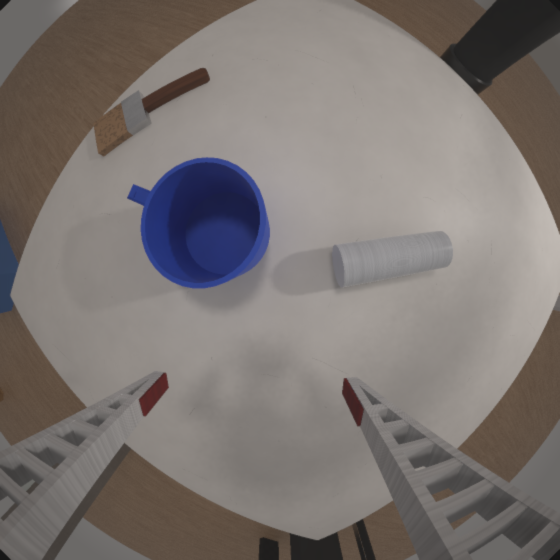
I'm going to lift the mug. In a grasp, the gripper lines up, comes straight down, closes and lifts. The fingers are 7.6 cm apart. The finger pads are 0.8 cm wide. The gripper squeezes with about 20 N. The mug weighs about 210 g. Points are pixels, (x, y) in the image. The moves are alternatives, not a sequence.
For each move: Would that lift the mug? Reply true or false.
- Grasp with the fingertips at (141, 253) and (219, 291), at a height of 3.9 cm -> false
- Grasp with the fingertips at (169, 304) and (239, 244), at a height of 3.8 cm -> true
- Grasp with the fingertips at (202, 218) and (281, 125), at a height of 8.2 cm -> false
